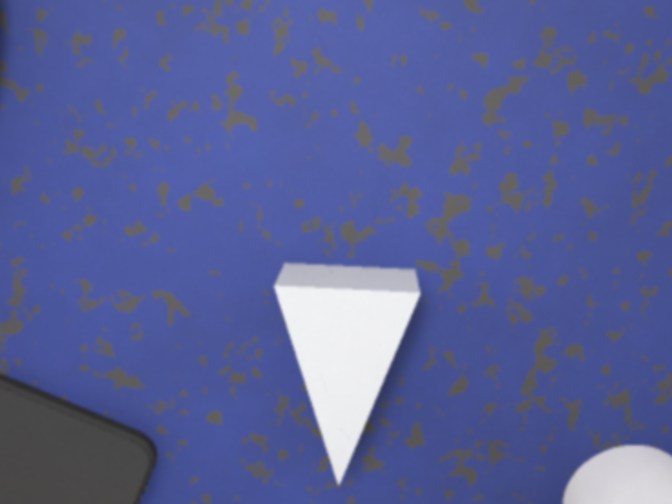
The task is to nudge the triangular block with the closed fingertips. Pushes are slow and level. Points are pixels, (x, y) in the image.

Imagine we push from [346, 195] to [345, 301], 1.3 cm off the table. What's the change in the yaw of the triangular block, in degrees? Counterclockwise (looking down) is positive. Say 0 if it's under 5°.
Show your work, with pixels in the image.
In the image, it goes mostly down.
The center of mass is at [345, 344].
The push's line passes through the center of mass.
Pushing down, through the center of mass, slides it with almost no turn.
Answer: 0
